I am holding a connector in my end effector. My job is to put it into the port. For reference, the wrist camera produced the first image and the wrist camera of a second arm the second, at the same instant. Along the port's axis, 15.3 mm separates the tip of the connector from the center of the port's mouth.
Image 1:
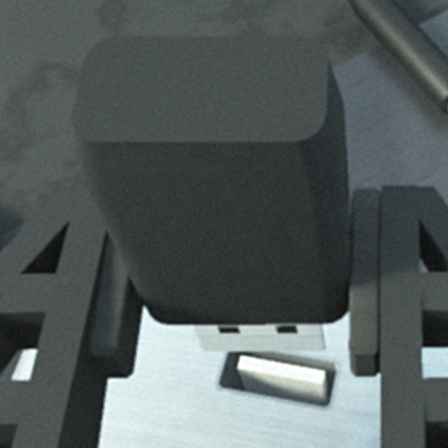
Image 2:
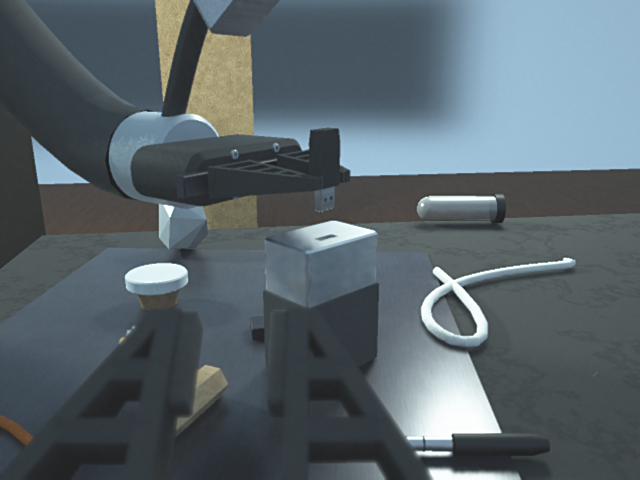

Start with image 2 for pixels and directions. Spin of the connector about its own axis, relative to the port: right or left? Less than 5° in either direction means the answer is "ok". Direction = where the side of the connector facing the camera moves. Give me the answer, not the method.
right
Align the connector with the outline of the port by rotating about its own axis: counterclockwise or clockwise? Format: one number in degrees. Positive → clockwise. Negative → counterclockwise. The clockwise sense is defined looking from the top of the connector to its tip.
11
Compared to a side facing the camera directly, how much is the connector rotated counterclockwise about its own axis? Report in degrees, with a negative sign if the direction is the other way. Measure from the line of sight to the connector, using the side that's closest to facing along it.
-35
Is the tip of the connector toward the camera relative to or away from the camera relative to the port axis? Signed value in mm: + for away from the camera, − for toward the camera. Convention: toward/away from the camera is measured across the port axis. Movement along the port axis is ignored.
0.3
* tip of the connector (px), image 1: (265, 329)
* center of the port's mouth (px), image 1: (278, 375)
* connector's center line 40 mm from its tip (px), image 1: (205, 95)
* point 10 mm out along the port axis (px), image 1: (269, 341)
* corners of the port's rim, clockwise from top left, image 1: (230, 343), (338, 363), (328, 407), (217, 387)
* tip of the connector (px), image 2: (324, 209)
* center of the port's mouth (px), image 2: (326, 237)
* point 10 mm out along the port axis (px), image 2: (326, 219)
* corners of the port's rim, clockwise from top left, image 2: (314, 238), (331, 234), (337, 236), (320, 240)
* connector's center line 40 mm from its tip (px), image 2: (324, 131)
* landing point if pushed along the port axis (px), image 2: (324, 237)
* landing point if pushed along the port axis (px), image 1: (279, 382)
